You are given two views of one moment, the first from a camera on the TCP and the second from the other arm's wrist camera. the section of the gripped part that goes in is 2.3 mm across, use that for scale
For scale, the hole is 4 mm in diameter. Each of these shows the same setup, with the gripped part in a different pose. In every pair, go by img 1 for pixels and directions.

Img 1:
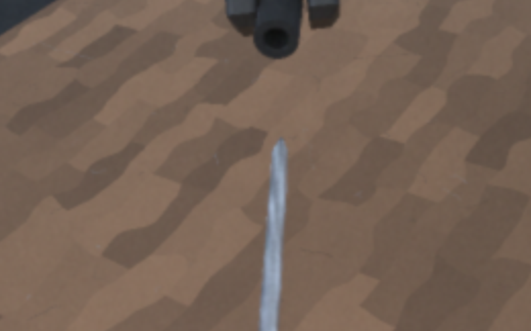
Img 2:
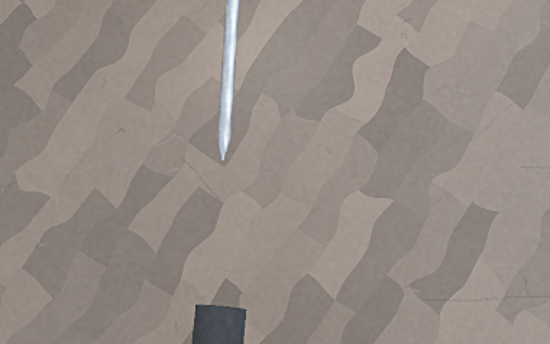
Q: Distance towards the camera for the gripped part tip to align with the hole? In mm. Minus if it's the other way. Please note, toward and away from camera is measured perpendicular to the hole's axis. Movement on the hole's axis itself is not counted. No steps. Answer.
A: 2.6
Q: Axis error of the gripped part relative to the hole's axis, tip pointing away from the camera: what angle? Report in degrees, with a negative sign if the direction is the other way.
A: 1
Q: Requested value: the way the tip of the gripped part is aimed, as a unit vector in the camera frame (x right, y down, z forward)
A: [0.03, -0.42, 0.91]

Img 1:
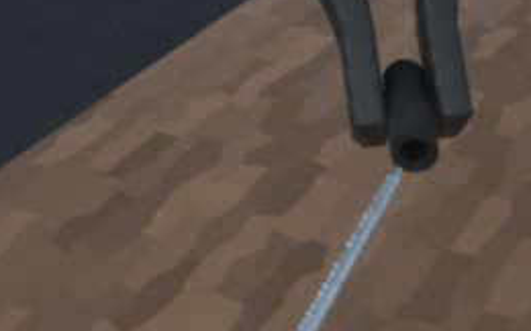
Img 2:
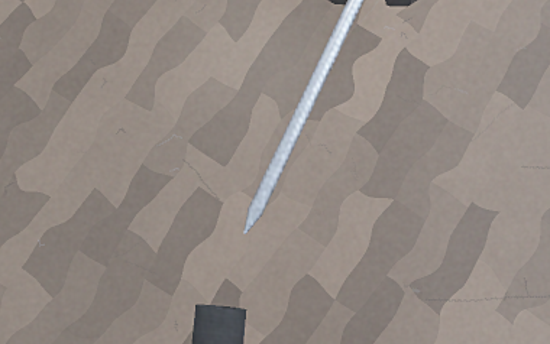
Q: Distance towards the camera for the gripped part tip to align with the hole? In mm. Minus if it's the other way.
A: -4.3
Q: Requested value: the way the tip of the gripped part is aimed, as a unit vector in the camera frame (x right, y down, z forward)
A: [0.40, -0.33, 0.86]

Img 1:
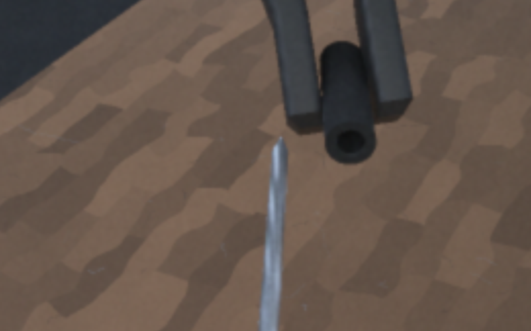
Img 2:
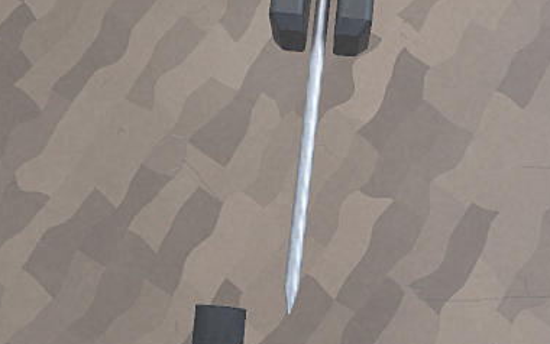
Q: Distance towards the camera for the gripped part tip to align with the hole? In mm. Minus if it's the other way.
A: -1.6
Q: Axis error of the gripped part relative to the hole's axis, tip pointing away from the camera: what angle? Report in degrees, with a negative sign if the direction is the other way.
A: -2
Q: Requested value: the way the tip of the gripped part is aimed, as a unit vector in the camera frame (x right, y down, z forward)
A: [0.03, -0.42, 0.91]

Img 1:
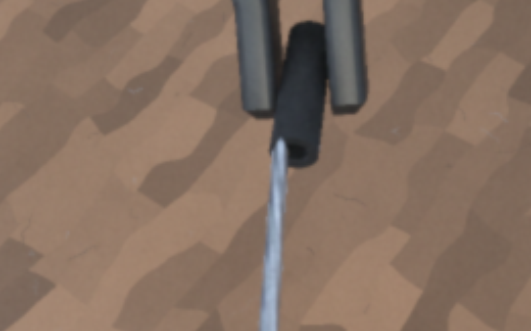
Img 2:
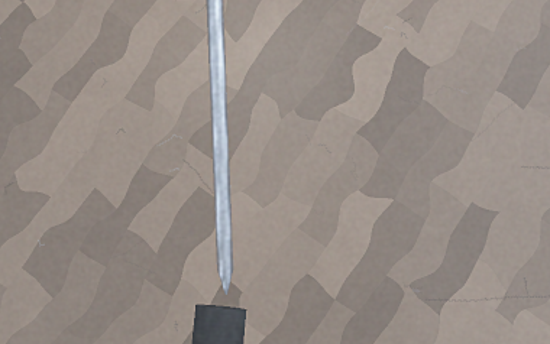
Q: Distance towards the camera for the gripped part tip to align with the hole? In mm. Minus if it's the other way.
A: -6.3
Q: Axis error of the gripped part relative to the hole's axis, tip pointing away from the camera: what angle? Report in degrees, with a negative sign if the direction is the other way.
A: 18
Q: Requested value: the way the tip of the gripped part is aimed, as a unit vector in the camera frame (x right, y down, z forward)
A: [0.03, -0.42, 0.91]

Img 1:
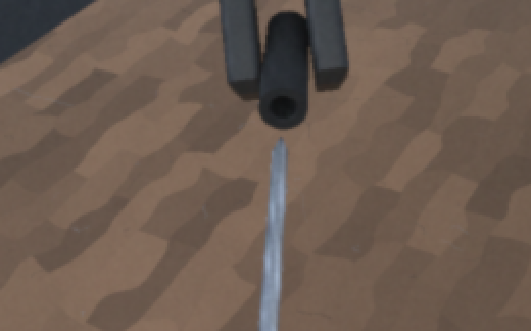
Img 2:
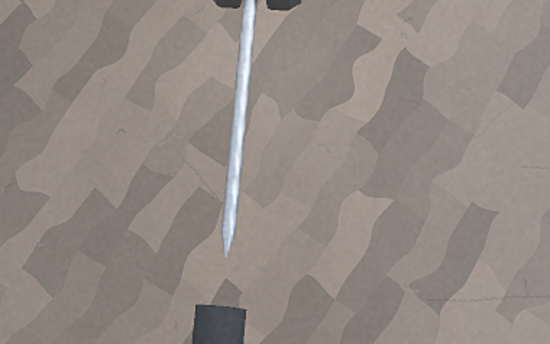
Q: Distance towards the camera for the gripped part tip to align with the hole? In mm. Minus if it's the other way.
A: 0.0
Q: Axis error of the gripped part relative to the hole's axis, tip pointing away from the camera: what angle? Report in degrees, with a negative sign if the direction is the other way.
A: 0
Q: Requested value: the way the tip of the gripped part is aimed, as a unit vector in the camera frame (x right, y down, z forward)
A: [0.03, -0.42, 0.91]

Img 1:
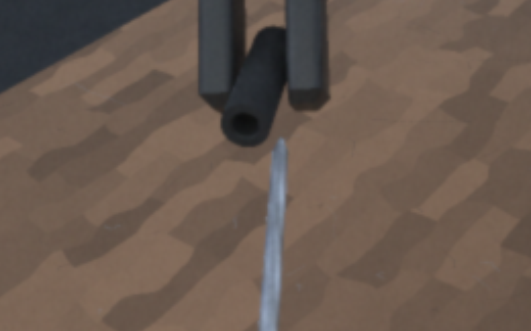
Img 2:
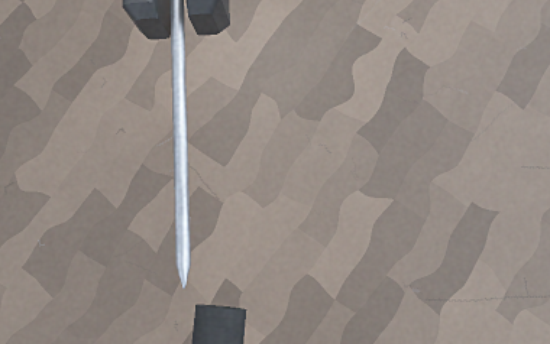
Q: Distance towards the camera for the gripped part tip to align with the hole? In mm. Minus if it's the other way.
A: -1.8
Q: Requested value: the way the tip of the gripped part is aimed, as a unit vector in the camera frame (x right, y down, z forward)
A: [0.03, -0.42, 0.91]
